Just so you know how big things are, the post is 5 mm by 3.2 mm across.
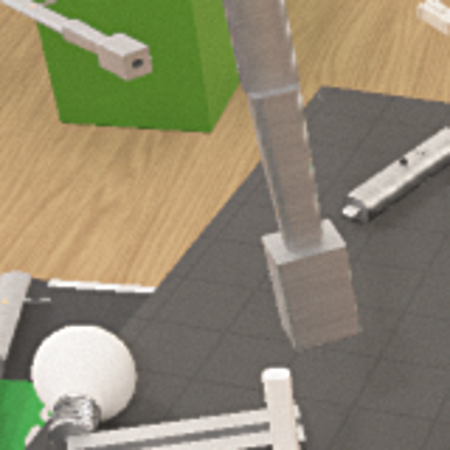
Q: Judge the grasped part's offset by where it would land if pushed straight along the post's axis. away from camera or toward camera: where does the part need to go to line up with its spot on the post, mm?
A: toward camera, 2.1 mm
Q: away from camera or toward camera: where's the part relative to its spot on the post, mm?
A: away from camera, 2.1 mm
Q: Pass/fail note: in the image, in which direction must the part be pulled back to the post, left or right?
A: Left
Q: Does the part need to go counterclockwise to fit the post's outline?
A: No
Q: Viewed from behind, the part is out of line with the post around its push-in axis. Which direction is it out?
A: Counterclockwise
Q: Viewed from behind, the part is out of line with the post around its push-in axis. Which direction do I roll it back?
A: Clockwise
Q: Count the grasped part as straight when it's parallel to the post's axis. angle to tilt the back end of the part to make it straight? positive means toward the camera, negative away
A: +2°
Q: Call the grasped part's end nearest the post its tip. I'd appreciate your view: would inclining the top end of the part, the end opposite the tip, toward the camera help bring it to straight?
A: Yes
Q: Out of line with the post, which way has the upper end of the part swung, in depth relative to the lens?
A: Away from the lens
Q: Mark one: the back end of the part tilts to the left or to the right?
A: left
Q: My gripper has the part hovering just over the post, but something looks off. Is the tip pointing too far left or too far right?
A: Too far right.
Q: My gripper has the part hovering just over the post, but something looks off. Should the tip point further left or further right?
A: Further left.
